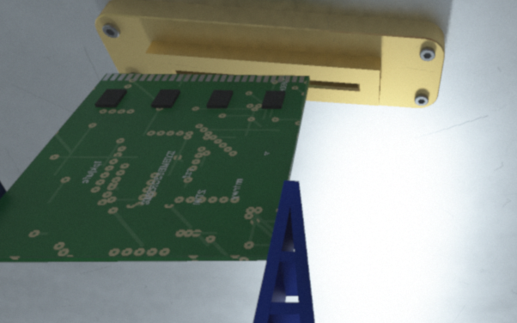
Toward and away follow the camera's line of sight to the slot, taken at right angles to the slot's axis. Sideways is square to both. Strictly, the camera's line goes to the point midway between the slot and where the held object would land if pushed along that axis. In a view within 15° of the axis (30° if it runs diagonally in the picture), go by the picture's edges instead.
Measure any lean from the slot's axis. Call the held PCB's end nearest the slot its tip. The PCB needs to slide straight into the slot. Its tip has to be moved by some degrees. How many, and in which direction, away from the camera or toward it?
13 degrees, toward the camera.

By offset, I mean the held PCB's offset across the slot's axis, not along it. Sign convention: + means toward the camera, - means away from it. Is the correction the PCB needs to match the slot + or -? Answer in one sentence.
The correction is -.

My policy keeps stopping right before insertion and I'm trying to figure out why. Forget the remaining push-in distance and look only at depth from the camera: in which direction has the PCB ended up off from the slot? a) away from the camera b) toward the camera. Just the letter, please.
b

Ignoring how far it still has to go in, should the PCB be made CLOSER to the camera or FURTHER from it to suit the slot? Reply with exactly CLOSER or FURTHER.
FURTHER

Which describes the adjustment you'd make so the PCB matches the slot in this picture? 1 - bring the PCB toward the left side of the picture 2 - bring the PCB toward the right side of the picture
2

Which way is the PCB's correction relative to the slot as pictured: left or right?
Right
